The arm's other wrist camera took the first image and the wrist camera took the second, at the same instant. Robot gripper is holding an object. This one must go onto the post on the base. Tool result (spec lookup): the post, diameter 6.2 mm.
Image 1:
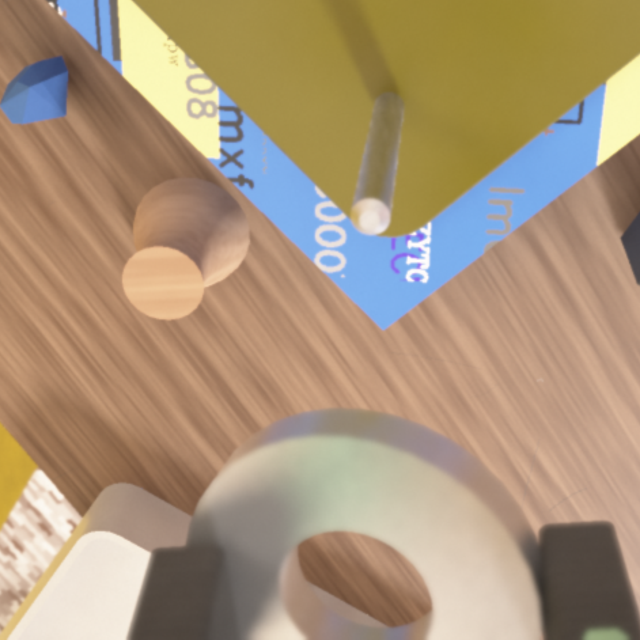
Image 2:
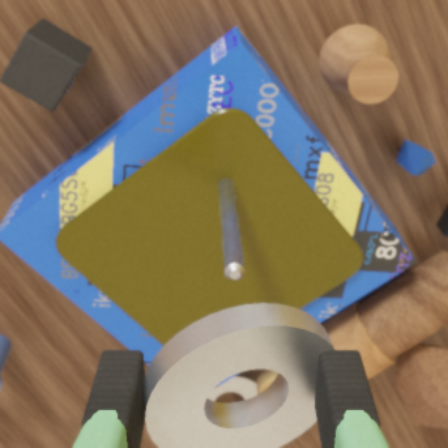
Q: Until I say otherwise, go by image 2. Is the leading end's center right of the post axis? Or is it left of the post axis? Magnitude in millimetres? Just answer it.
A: Left, 1.1 mm
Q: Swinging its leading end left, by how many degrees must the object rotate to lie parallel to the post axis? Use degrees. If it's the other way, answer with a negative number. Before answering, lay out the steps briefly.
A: Leading end at [239, 374]
10 mm back along its center line: [253, 419]
If it were straight, that would be at [243, 417]
The difference has a component of 9.6 px right
At about 5.41 px/mm, that's 9.6 / 5.41 = 1.8 mm
Its tail end leans asin(1.8 / 10) = 10° that way, so its leading end points left
=> -10
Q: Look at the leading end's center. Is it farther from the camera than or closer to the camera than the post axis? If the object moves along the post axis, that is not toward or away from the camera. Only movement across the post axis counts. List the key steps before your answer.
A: Image 2: leading end at [239, 374], post at [234, 274]
Image 1: leading end at [369, 563], post at [369, 220]
Let g be the gap along the axis, d the offset away from image 2's camera, and s the offset to the right in image 2
s ≈ -1.1 mm
In image 2 it looks 19.4 mm out along the axis: 0.62 g + 0.79 d = 19.4
In image 1 it looks 37.4 mm out along the axis: 0.43 g - 0.86 d + 0.28 s = 37.4
Solving: g = 53.2 mm, d = -17.2 mm
=> Closer
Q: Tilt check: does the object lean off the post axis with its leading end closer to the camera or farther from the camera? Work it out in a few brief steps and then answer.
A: Leading end at [239, 374]
10 mm back along its center line: [253, 419]
If it were straight, that would be at [243, 417]
The difference has a component of 4.0 px farther from the camera
At about 3.82 px/mm, that's 4.0 / 3.82 = 1.0 mm
Its tail end leans asin(1.0 / 10) = 6° that way, so its leading end points closer to the camera
=> Closer
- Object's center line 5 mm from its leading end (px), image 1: [357, 594]
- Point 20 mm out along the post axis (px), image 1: [359, 282]
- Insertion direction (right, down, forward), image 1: [0.06, -0.36, 0.93]
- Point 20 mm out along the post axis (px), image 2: [239, 321]
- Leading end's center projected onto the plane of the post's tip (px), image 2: [226, 227]
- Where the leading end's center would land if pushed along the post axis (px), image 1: [393, 316]
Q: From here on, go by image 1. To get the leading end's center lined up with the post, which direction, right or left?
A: Left
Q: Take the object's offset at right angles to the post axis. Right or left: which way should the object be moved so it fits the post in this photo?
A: left
